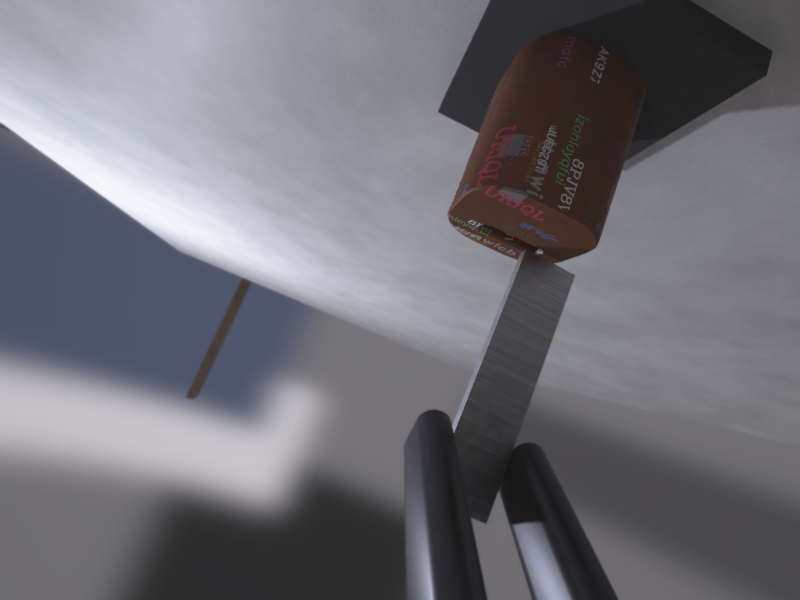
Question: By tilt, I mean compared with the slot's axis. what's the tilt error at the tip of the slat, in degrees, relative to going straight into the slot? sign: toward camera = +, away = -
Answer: -4°
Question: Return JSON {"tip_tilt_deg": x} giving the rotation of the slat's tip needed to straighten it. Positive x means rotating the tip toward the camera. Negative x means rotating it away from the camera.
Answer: {"tip_tilt_deg": 4}
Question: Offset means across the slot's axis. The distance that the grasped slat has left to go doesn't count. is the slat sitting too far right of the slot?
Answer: yes
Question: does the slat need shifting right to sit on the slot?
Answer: no
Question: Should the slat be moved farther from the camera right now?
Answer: No
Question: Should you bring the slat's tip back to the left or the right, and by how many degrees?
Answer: The left, 2°
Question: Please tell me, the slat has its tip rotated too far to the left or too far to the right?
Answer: Too far to the right.
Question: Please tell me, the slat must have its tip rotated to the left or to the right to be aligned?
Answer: To the left.
